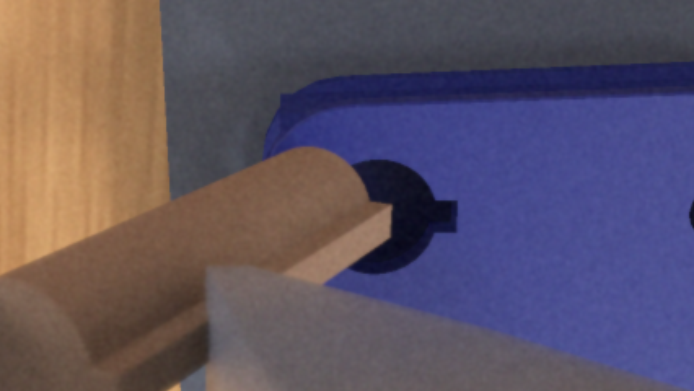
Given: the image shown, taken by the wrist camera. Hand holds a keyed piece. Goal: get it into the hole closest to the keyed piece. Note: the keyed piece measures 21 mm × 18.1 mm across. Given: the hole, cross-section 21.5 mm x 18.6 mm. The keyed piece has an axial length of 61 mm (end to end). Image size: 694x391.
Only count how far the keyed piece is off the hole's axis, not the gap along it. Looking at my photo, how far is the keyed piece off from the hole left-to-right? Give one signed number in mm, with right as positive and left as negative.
-8.5 mm
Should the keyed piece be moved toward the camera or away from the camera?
away from the camera
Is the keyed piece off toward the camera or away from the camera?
toward the camera
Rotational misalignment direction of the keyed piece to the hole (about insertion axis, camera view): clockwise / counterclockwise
clockwise
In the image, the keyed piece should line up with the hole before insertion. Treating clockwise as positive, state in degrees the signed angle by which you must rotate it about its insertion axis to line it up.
-2°
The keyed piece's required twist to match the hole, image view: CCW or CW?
CCW
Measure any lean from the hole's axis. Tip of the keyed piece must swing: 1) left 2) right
1
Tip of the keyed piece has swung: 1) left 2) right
2
